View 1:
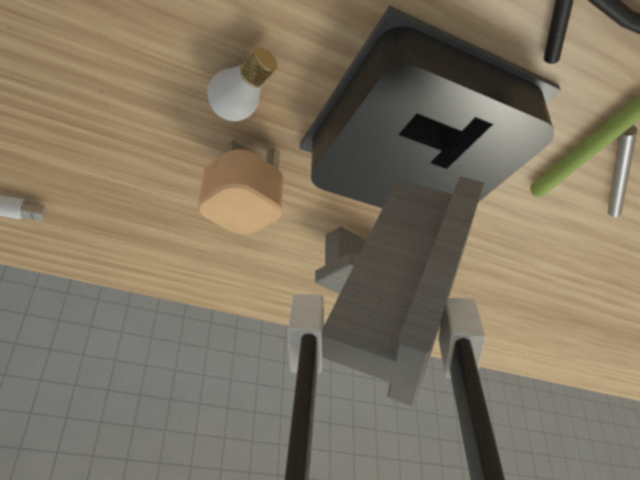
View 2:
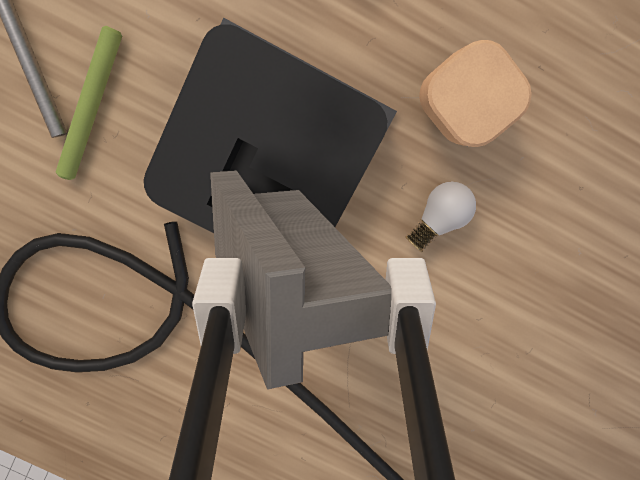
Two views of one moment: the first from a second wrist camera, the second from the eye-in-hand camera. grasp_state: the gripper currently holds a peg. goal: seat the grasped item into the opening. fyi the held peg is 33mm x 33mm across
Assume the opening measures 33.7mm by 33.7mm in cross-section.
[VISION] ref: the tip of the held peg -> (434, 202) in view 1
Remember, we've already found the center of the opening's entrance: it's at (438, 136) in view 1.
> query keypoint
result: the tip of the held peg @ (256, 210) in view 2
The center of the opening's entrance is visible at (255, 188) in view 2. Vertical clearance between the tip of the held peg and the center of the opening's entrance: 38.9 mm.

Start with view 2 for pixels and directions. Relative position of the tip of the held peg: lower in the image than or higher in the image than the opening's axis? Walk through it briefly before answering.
Tip at (256, 210), opening at (255, 188)
Gap along the axis ≈ 38.9 mm
Pushed straight in, it lands at (269, 195)
Its miss has a component of 6.5 px toward the bottom of the picture
Scale that way ≈ 2.19 px/mm
Offset = 6.5 / 2.19 = 3.0 mm
Final answer: Lower
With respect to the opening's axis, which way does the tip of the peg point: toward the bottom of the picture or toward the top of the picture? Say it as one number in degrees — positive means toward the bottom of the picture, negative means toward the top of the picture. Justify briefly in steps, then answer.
Tip at (256, 210)
50 mm back along its center line: (295, 269)
If it were straight, that would be at (230, 241)
The difference has a component of 31.1 px toward the bottom of the picture
At about 3.32 px/mm, that's 31.1 / 3.32 = 9.4 mm
Its rear end leans asin(9.4 / 50) = 11° that way, so its tip points toward the top of the picture
Final answer: -11
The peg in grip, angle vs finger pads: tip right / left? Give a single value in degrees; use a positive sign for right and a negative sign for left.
-20
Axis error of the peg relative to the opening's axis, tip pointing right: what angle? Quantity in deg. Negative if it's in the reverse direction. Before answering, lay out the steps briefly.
Tip at (256, 210)
50 mm back along its center line: (295, 269)
If it were straight, that would be at (230, 241)
The difference has a component of 62.3 px right
At about 3.43 px/mm, that's 62.3 / 3.43 = 18.2 mm
Its rear end leans asin(18.2 / 50) = 21° that way, so its tip points left
Final answer: -21
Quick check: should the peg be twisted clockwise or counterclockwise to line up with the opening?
clockwise
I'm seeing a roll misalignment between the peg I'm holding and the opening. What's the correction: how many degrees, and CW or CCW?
27° CW
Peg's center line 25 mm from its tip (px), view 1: (417, 243)
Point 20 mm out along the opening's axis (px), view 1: (443, 170)
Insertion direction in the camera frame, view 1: [0.02, -0.84, 0.54]
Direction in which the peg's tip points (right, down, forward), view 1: [0.39, -0.66, 0.64]
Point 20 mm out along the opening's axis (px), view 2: (248, 195)
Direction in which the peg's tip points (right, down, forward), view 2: [-0.34, -0.40, 0.85]
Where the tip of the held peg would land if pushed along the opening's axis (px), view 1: (426, 131)
